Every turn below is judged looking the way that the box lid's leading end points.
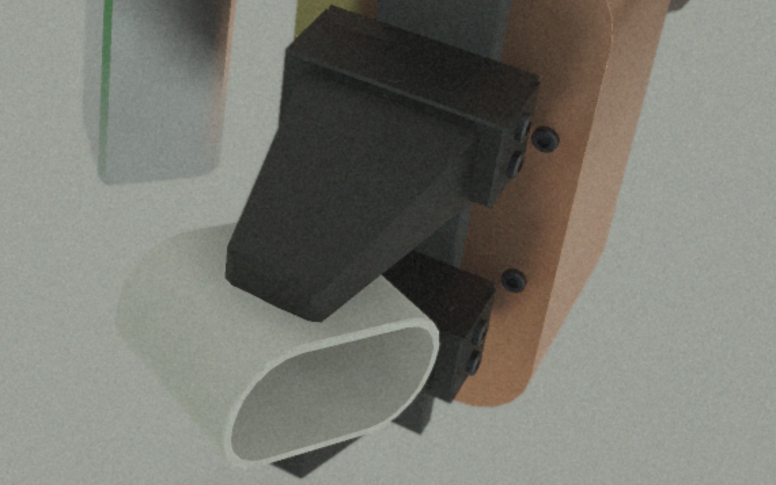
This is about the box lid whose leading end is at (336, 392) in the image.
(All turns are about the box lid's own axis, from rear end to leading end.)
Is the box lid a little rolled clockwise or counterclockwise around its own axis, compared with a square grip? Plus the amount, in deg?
14 degrees counterclockwise

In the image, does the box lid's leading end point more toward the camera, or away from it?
Toward

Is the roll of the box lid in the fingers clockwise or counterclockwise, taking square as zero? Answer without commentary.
Counterclockwise
